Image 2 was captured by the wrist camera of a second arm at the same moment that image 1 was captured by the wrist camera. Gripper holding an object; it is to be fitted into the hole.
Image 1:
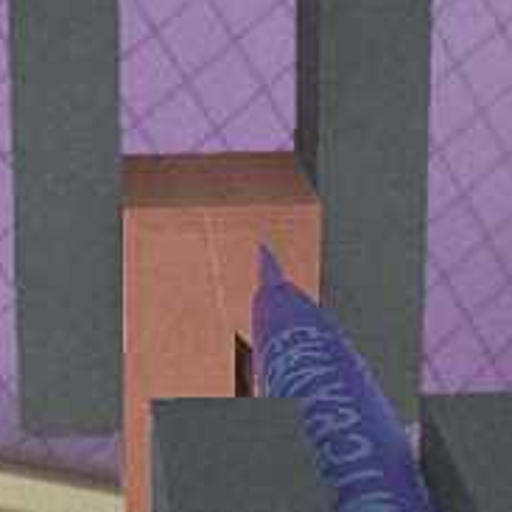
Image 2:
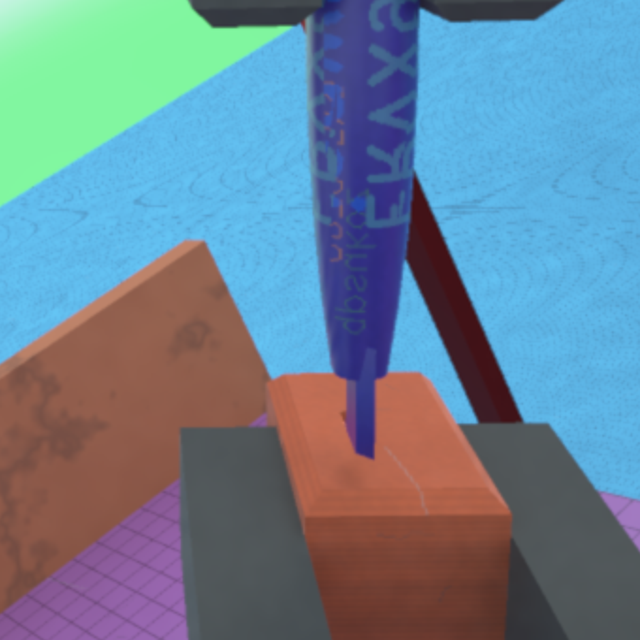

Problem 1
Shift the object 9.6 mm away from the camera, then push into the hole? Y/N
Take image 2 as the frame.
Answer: Yes. It's already straight, so go ahead.
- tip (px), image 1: [266, 282]
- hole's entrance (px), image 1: [244, 377]
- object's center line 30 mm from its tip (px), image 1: [336, 448]
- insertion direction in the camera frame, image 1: [0.04, -0.28, 0.96]
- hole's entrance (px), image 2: [354, 423]
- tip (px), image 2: [358, 441]
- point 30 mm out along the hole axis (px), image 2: [363, 90]
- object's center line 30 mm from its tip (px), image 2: [361, 78]
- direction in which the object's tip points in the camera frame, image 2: [0.05, 0.96, 0.26]
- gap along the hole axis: 2.5 mm
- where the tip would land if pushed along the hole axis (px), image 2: [357, 469]
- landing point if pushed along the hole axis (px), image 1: [262, 270]
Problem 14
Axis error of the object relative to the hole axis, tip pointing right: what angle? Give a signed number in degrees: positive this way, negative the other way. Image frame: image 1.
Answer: -1
